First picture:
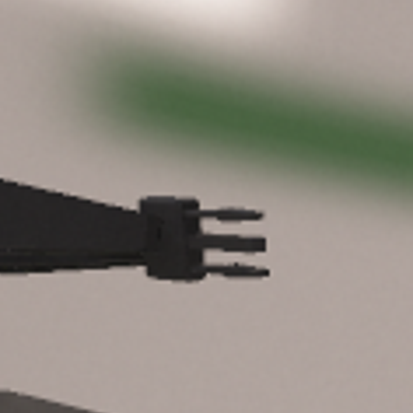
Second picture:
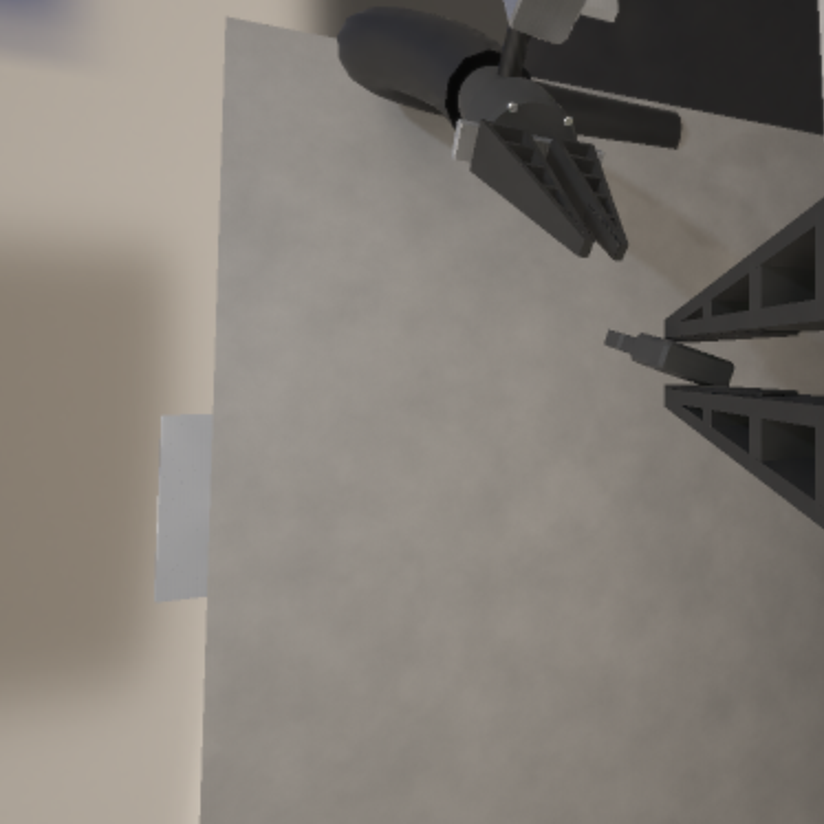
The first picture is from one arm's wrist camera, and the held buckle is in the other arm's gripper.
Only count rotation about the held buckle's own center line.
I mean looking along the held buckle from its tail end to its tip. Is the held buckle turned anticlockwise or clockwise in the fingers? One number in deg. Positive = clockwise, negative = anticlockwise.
16
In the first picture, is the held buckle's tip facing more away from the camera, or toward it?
toward
